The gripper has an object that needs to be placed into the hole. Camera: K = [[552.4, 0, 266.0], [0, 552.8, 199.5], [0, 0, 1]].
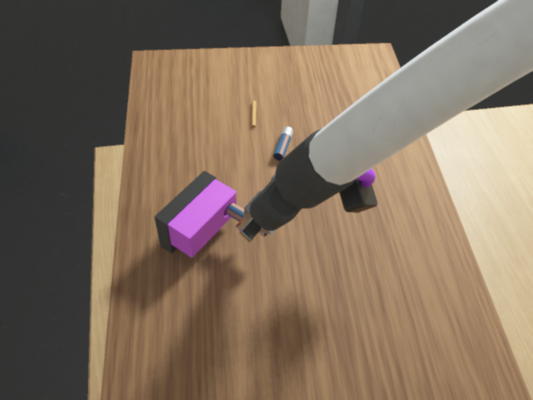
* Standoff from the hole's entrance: 2.0 mm
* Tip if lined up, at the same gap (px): [230, 211]
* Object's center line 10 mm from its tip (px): [237, 213]
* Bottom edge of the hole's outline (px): [225, 216]
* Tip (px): [230, 208]
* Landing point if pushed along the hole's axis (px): [228, 208]
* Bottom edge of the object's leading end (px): [227, 214]
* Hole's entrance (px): [228, 210]

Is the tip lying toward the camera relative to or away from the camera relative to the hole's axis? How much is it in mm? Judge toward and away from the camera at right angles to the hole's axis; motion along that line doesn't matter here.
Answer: Hard to tell from this view: somewhere between 9.0 mm toward and 3.0 mm away. A closer look or another angle would help.

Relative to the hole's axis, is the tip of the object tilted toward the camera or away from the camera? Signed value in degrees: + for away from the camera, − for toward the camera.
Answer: 0
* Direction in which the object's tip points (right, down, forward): [-0.81, -0.47, 0.35]

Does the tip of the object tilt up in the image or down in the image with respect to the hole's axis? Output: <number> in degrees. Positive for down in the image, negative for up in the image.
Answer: 0

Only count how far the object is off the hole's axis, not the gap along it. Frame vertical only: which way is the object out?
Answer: Toward the top

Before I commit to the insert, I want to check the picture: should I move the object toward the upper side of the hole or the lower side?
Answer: Move it toward the lower side in the picture.
